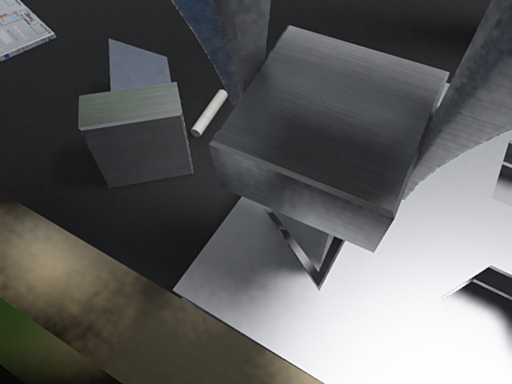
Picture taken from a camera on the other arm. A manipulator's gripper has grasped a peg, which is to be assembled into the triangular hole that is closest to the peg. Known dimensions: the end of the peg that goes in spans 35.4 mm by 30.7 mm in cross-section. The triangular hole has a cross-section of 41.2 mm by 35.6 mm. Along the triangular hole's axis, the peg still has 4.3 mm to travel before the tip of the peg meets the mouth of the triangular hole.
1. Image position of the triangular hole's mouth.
[314, 234]

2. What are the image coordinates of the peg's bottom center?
[312, 225]

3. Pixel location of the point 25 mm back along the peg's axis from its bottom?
[316, 199]

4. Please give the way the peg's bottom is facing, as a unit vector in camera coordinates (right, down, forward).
[0.05, 0.48, 0.88]

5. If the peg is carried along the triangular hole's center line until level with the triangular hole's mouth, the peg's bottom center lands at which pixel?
[310, 230]

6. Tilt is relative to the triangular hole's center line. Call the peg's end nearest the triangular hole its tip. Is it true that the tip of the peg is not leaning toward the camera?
Yes

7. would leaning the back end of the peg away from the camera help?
yes

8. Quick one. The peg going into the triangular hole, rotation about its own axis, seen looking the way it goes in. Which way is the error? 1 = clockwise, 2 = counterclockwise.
2

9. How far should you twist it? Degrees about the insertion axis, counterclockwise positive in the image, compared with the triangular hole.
-4

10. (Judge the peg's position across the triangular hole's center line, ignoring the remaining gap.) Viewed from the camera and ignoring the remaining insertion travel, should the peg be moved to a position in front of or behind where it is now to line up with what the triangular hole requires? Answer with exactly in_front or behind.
in_front

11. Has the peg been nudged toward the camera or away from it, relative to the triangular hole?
Away from it

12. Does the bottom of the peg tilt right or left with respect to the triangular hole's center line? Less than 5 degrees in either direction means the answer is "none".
none

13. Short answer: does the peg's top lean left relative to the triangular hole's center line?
Yes
